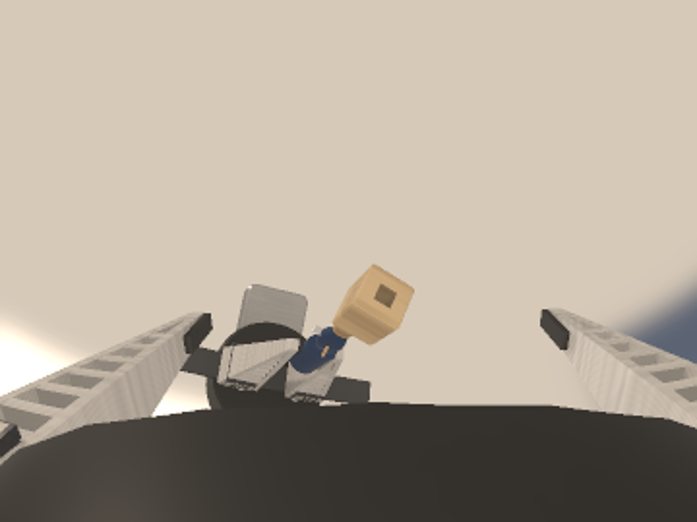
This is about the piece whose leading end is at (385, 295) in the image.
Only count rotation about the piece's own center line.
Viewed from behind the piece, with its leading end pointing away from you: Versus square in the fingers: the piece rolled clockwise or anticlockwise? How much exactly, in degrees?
anticlockwise, 19.8°

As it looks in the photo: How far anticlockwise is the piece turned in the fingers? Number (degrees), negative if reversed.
-19.8

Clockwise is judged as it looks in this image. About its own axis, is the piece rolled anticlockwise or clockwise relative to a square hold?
clockwise
